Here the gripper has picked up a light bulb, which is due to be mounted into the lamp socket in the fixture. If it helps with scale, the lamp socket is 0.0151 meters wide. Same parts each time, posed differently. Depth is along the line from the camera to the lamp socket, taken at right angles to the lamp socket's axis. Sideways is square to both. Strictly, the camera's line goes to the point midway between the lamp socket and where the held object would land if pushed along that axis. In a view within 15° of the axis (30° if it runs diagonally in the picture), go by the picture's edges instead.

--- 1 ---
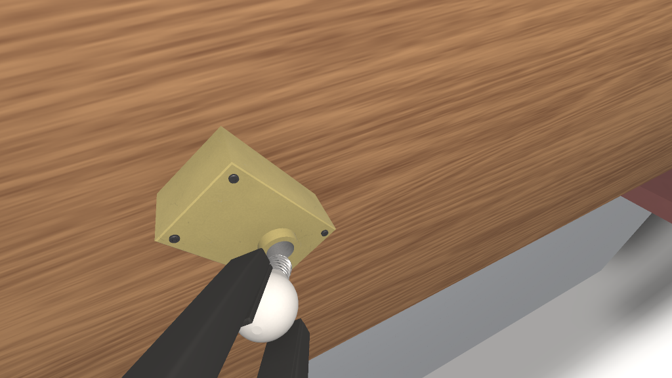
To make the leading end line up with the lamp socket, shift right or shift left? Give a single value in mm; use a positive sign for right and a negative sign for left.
3.2
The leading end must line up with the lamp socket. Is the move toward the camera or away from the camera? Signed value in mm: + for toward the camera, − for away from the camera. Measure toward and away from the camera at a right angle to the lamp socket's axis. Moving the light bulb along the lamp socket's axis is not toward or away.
1.9
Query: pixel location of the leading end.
(279, 265)
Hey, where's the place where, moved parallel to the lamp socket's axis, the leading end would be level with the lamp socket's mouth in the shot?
(275, 255)
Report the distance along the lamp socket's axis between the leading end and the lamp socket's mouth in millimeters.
6.8 mm

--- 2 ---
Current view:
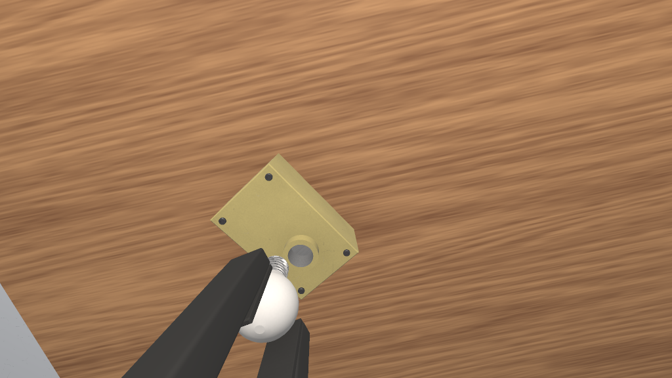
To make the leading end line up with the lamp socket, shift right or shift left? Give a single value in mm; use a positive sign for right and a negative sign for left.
12.0
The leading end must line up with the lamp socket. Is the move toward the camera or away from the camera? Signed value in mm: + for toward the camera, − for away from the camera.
-3.4
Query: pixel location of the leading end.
(275, 267)
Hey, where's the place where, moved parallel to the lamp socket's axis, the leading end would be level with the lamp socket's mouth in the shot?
(281, 246)
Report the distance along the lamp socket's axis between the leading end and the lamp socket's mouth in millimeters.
22.1 mm

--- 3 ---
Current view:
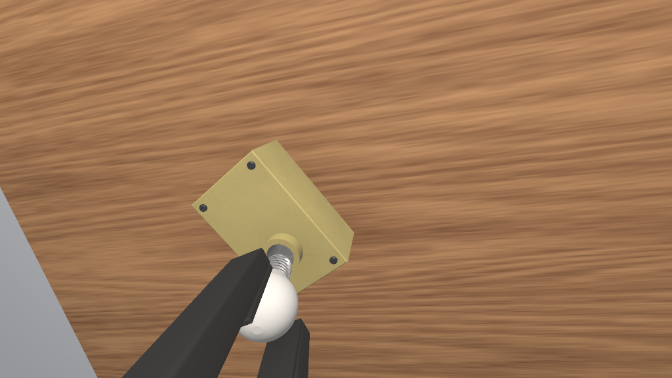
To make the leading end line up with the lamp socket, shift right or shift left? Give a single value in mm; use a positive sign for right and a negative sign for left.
-1.9
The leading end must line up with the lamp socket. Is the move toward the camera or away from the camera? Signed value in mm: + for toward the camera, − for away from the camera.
1.0
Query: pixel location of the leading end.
(279, 265)
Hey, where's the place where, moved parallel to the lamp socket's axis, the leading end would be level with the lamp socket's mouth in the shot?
(282, 260)
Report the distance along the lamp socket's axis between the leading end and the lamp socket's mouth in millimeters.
5.4 mm

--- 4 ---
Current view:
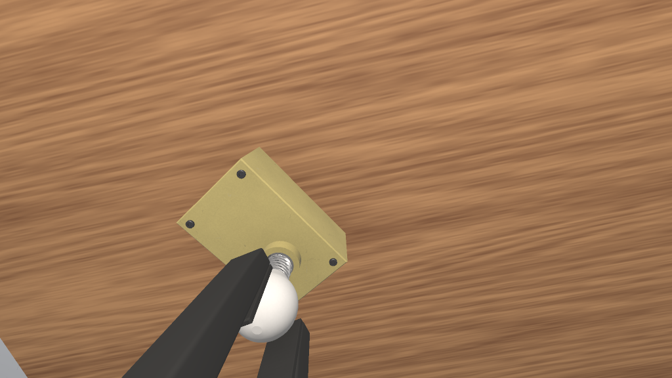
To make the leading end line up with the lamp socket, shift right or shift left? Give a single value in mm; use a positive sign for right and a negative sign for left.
0.0
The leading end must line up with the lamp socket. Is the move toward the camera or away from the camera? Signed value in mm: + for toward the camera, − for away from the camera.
0.0
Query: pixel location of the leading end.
(279, 265)
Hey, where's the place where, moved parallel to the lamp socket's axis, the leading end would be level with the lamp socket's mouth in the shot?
(279, 265)
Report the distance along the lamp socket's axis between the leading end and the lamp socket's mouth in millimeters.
0.1 mm

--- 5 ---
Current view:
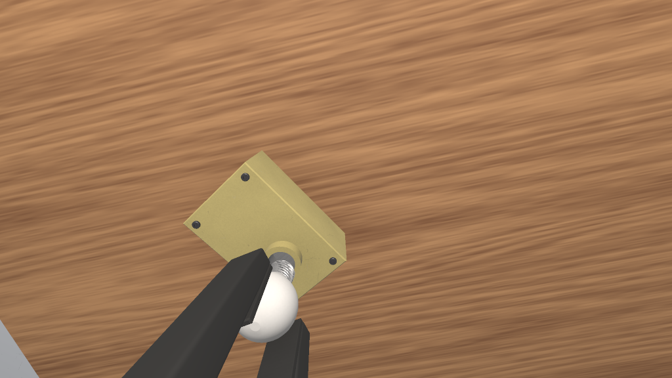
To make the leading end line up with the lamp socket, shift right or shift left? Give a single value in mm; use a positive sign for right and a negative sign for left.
-1.7
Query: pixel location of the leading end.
(282, 271)
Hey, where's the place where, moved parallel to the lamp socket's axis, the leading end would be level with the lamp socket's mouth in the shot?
(284, 264)
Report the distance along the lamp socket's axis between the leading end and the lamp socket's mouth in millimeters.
6.7 mm

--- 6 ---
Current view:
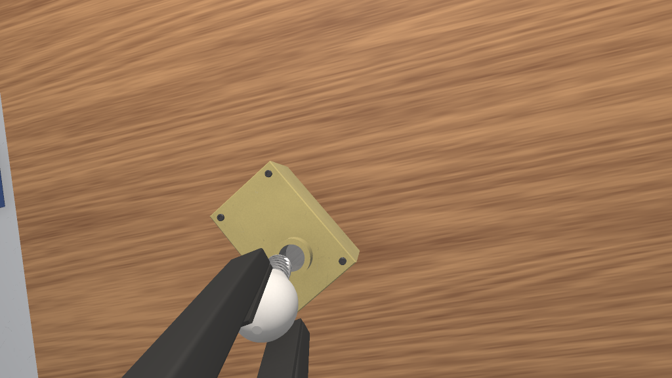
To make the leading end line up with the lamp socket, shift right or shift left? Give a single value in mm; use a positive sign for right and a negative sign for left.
3.2
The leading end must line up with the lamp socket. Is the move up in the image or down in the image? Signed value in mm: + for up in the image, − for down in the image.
1.6
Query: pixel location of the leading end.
(279, 265)
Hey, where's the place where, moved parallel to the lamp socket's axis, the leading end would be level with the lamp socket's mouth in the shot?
(285, 260)
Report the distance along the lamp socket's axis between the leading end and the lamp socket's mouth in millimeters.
11.7 mm

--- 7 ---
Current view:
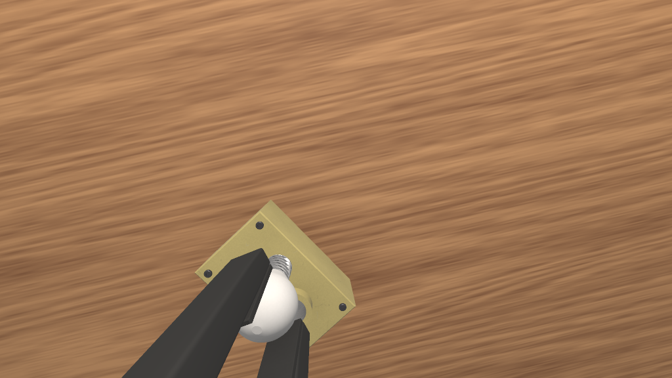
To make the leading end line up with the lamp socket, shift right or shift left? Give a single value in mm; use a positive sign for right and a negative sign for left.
12.6
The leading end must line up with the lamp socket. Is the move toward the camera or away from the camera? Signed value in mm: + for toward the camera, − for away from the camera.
-25.9
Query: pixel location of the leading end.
(279, 265)
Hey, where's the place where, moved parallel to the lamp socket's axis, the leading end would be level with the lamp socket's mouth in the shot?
(280, 262)
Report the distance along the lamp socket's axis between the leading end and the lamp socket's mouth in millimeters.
4.0 mm

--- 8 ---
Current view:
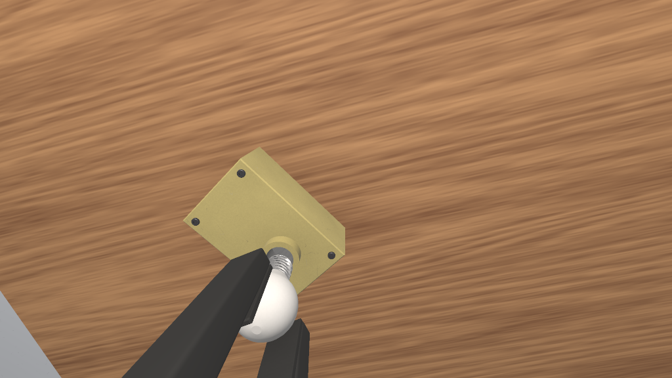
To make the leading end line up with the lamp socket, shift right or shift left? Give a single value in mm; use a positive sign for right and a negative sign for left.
-1.3
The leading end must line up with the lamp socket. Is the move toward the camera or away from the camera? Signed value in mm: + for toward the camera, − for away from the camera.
-1.6
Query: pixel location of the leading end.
(279, 265)
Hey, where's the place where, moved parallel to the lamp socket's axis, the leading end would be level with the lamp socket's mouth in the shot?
(282, 257)
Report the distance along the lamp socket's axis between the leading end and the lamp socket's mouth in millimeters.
8.0 mm
